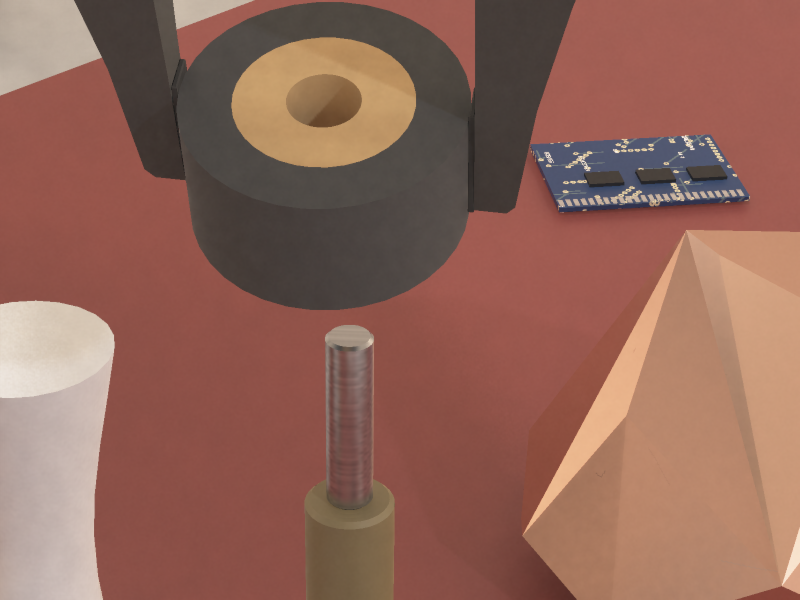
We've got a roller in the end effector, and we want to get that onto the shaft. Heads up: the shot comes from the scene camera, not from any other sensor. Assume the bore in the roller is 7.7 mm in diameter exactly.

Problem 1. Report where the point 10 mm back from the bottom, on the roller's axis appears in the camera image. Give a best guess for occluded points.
x=326, y=142
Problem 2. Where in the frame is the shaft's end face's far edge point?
x=349, y=322
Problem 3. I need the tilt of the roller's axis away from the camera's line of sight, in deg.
43
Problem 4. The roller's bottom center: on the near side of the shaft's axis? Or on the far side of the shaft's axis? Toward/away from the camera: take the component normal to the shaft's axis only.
near side
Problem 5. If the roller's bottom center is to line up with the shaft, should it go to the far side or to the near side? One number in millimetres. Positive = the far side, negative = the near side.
3
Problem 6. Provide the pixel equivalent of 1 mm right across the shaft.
8.9
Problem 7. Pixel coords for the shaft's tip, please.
x=349, y=335
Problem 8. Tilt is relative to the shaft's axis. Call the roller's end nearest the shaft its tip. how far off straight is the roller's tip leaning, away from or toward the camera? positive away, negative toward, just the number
+19°
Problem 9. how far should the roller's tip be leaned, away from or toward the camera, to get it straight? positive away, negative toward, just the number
-19°
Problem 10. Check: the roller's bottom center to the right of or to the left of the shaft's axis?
left
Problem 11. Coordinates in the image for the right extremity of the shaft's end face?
x=374, y=335
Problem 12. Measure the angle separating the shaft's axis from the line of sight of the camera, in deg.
58
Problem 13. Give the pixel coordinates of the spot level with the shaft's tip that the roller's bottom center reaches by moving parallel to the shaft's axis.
x=331, y=350
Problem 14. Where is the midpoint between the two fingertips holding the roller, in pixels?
x=332, y=183
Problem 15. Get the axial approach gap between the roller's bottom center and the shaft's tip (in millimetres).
18
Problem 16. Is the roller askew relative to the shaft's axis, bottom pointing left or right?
right
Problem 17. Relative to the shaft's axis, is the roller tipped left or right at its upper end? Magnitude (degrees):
2 degrees left
